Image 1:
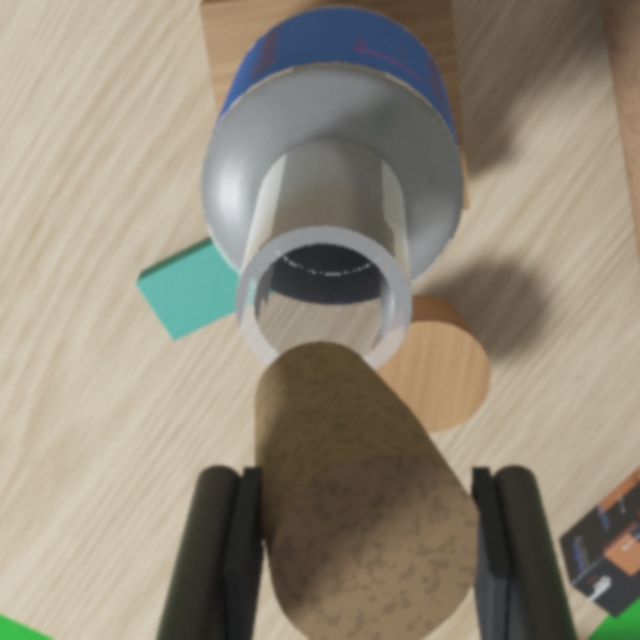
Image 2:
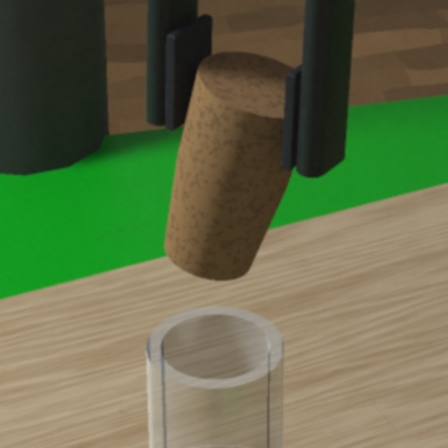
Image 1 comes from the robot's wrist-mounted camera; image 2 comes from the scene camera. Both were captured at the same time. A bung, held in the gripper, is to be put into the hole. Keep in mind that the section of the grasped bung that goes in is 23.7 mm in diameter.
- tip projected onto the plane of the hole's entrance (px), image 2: [209, 351]

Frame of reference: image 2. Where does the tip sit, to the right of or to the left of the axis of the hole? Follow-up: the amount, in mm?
left, 1 mm
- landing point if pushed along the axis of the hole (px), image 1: [322, 318]
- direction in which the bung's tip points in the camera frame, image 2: [-0.31, 0.80, 0.51]

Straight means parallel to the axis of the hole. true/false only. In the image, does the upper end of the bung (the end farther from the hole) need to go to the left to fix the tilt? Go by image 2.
true
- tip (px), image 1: [316, 400]
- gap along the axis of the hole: 26 mm
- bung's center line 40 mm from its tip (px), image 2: [254, 96]
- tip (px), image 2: [207, 254]
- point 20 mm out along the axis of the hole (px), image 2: [214, 272]
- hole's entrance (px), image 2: [215, 346]

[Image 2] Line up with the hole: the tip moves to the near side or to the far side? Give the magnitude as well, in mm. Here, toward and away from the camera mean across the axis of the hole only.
far side, 2 mm

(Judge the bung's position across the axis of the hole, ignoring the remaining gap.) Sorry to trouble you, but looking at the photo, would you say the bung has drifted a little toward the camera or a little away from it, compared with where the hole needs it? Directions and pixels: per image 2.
toward
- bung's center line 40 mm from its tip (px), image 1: [372, 541]
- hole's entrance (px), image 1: [323, 307]
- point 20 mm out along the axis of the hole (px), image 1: [319, 367]

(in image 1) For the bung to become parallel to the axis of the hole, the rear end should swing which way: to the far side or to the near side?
far side
